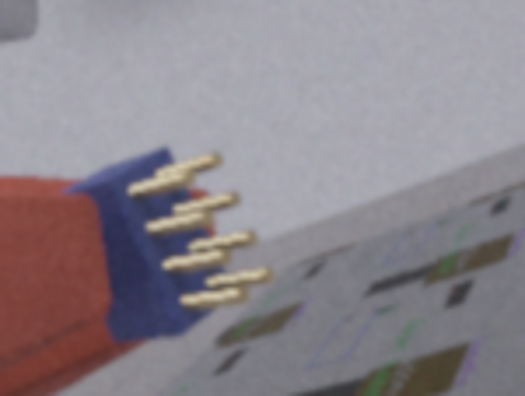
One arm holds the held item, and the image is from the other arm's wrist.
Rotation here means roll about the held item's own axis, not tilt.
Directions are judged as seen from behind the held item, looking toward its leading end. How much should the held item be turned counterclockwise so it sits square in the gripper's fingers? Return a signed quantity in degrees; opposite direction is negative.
22
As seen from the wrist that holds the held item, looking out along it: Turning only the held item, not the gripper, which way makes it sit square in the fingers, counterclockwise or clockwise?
Counterclockwise
